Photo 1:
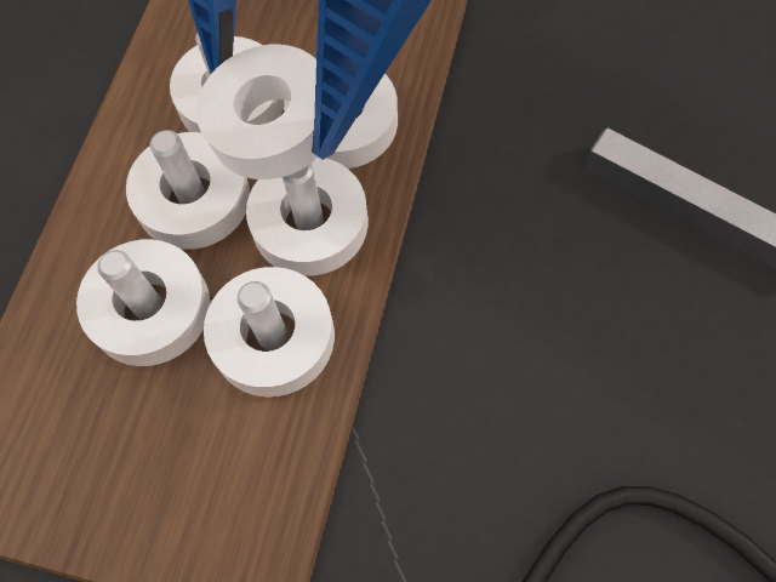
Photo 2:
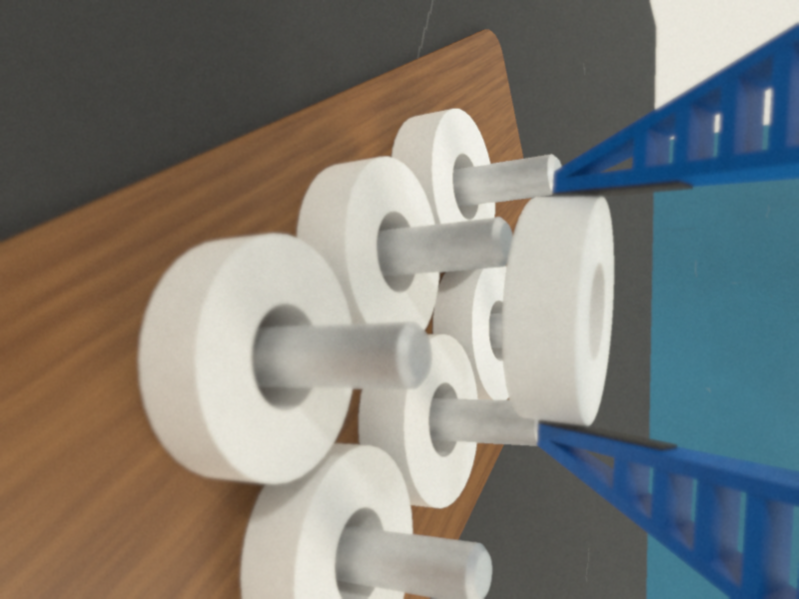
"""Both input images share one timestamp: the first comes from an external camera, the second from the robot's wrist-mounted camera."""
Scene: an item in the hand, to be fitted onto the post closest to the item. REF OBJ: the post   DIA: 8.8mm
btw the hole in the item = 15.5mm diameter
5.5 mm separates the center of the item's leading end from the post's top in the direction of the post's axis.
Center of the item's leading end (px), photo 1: (273, 123)
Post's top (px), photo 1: (296, 168)
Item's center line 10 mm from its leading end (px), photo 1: (262, 100)
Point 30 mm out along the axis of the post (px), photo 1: (279, 101)
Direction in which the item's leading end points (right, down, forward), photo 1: [0.16, 0.39, 0.91]
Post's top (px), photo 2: (506, 241)
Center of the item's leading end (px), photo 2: (532, 307)
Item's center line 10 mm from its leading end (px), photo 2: (594, 311)
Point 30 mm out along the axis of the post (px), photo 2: (693, 223)
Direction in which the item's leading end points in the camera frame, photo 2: [-0.91, -0.06, 0.41]
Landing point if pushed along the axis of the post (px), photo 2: (500, 308)
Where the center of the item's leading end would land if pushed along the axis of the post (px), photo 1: (277, 134)
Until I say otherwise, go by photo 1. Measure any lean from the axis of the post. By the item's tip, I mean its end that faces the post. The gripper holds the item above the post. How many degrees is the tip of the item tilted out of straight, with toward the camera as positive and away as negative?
+2.4°
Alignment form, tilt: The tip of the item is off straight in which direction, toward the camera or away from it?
The tip is off straight by 2.4° toward the camera.
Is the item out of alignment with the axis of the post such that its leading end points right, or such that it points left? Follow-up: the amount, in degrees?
Right, 7.3 degrees
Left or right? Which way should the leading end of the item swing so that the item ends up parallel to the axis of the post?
Left
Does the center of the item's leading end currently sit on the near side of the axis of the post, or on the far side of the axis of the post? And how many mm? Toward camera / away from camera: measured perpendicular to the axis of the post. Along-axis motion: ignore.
Far side, 12.2 mm
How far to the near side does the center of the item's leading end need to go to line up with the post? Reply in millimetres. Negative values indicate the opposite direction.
12.2
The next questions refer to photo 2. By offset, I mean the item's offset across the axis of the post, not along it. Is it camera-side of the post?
Yes.
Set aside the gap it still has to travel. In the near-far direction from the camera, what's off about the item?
It's too near the camera.
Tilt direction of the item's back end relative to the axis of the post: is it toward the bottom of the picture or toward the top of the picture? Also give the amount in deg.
Down, 6.3 degrees
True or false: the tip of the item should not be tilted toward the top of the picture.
True
